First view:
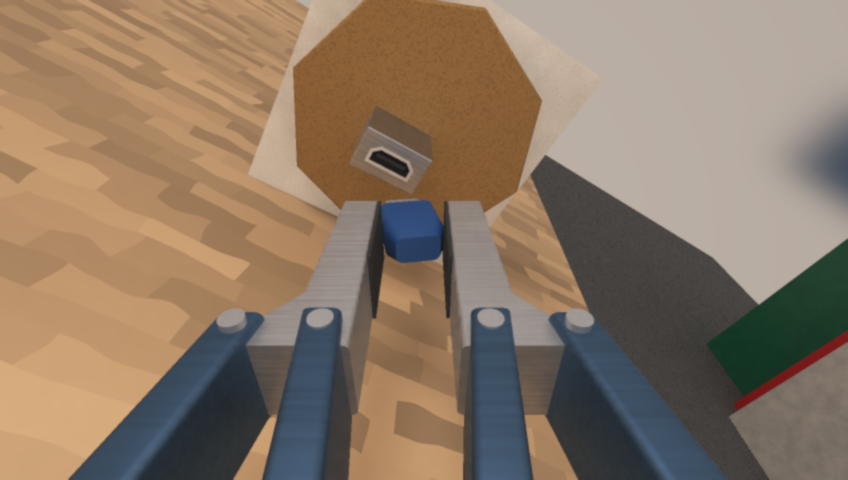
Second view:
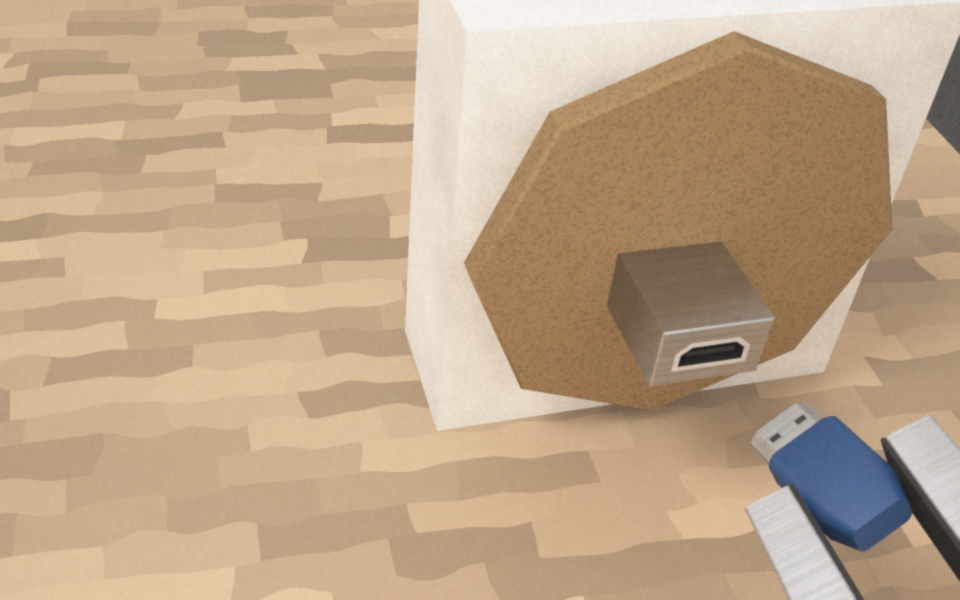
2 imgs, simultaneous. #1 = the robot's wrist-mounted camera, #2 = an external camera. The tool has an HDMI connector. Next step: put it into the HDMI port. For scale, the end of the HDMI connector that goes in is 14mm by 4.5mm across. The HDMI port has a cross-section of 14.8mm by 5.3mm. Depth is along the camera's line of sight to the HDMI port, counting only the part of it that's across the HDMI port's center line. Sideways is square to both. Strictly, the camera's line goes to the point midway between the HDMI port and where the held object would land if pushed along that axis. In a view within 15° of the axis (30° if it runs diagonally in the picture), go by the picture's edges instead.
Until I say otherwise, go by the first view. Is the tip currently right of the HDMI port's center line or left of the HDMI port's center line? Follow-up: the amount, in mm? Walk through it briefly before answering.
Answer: Tip at (402, 205), HDMI port at (390, 162)
Gap along the axis ≈ 17.5 mm
Pushed straight in, it lands at (404, 182)
Its miss has a component of 16.1 px right
Scale that way ≈ 2.79 px/mm
Offset = 16.1 / 2.79 = 5.8 mm
Final answer: right, 5.8 mm
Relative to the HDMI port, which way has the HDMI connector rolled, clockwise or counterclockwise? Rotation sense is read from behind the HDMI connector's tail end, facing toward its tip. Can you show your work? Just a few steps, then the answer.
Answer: Across its tip, its midline runs from (381, 207) to (423, 203)
Matched to the HDMI port, that would run from (383, 196) to (420, 213)
So it's rolled about 30° counterclockwise
Final answer: counterclockwise
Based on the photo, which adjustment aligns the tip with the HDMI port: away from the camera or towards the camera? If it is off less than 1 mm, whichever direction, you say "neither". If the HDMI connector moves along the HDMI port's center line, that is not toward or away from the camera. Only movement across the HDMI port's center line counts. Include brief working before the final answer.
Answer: The first view: tip at (402, 205), HDMI port at (390, 162)
The second view: tip at (778, 423), HDMI port at (712, 353)
Let g be the gap along the axis, d the offset away from the first view's camera, and s the offset to the right in the first view
s ≈ 5.8 mm
In the first view it looks 13.0 mm out along the axis: 0.39 g + 0.92 d - 0.05 s = 13.0
In the second view it looks 18.7 mm out along the axis: 0.79 g + 0.6 d + 0.13 s = 18.7
Solving: g = 17.3 mm, d = 7.1 mm
Final answer: towards
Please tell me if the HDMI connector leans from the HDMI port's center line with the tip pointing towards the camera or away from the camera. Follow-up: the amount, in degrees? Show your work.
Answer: Tip at (402, 205)
30 mm back along its center line: (417, 246)
If it were straight, that would be at (397, 258)
The difference has a component of 13.3 px towards the camera
At about 3.07 px/mm, that's 13.3 / 3.07 = 4.3 mm
Its tail end leans asin(4.3 / 30) = 8° that way, so its tip points away from the camera
Final answer: away, 8 degrees
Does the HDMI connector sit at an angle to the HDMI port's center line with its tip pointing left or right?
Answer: left
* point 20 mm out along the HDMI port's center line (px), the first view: (386, 187)
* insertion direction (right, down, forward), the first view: [0.00, -0.54, 0.84]
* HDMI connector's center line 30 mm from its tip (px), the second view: (875, 517)
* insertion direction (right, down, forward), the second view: [-0.26, -0.65, 0.71]
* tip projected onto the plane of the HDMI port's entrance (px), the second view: (741, 363)
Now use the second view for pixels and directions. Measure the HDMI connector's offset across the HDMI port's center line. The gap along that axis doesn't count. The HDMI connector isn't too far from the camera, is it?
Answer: Yes, it is.
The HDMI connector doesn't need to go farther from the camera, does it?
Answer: No, it doesn't.
